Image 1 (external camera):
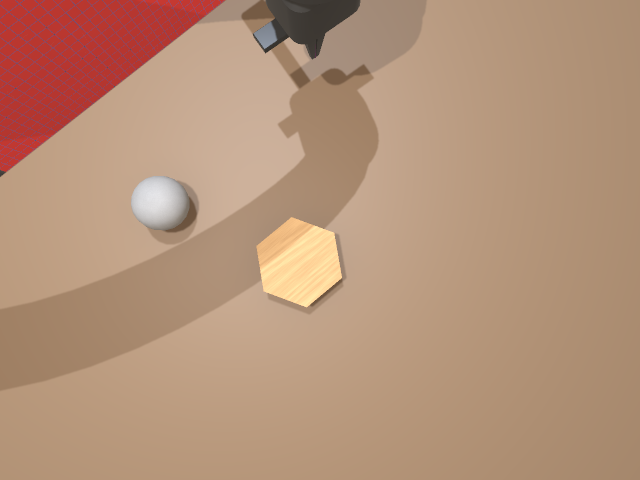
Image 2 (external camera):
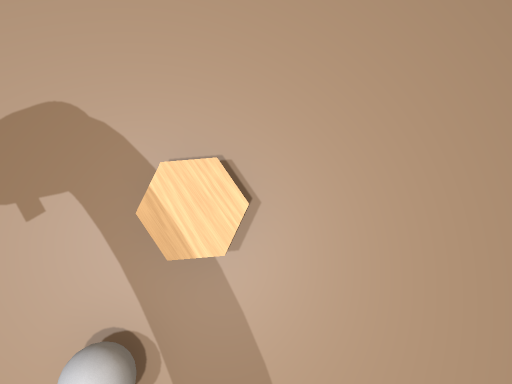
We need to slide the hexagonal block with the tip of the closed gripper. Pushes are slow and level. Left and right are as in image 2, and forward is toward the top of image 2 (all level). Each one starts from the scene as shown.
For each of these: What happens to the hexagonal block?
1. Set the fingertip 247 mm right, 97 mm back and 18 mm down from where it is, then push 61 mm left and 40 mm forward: It slides, and turns clockwise by about 20° (seen from above).
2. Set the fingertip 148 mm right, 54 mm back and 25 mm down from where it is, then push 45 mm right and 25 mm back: It slides, and turns counterclockwise by about 15° (seen from above).
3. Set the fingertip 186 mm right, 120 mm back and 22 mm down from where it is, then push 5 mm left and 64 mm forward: It slides, and turns clockwise by about 10° (seen from above).
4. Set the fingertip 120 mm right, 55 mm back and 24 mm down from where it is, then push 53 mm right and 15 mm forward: It slides along with almost no turn.
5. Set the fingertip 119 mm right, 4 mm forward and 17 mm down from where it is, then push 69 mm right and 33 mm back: It slides along with almost no turn.
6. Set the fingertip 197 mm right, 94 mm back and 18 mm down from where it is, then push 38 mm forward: It slides along with almost no turn.
